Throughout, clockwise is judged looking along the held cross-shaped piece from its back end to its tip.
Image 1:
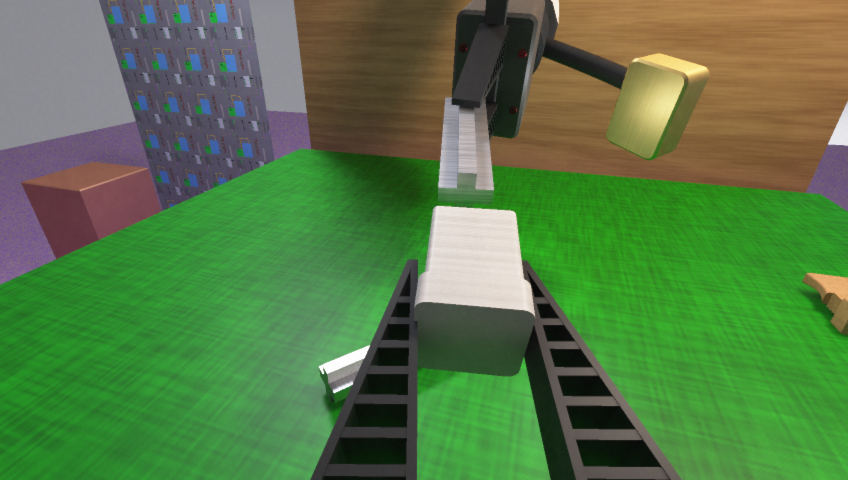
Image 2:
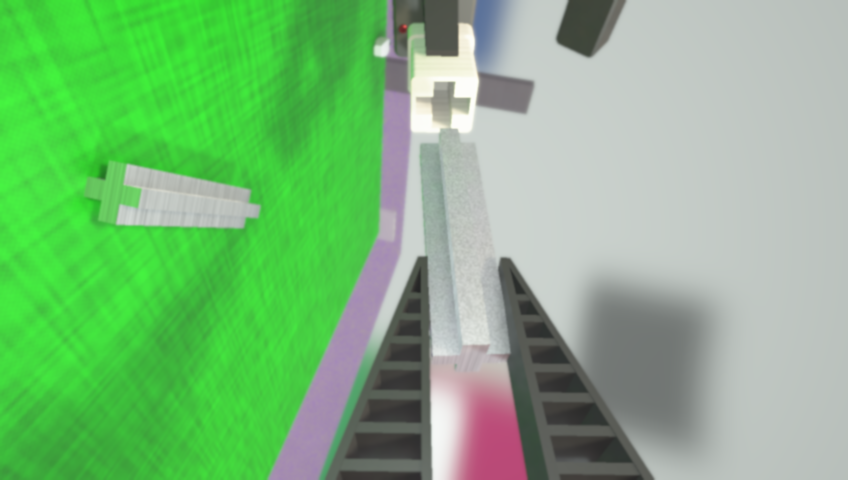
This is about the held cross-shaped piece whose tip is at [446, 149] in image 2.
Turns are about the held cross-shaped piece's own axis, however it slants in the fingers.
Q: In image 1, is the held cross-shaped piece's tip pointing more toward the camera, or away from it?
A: toward

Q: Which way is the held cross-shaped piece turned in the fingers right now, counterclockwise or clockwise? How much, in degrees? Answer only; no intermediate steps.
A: 0°
